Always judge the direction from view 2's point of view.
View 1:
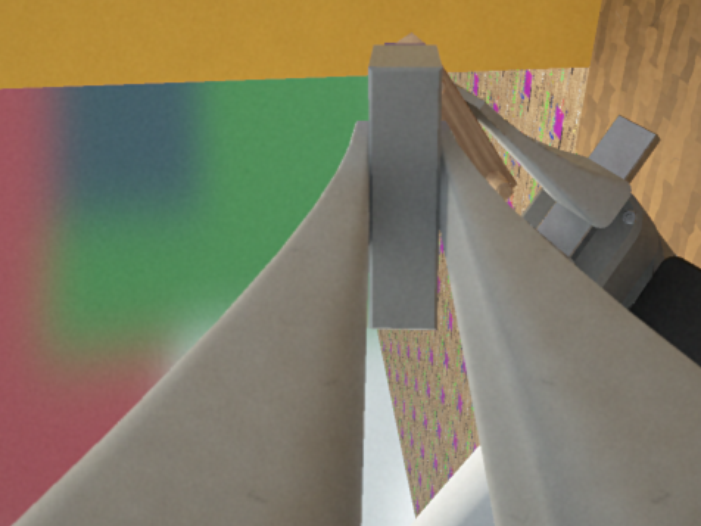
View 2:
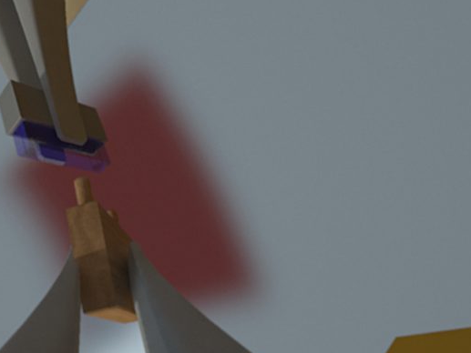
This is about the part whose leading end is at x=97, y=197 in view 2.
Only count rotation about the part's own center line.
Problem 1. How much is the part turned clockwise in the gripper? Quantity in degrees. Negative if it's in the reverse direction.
-17.6
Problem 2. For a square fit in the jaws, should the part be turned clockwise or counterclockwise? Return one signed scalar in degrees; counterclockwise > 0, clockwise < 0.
-17.6
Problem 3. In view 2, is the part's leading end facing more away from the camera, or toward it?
away
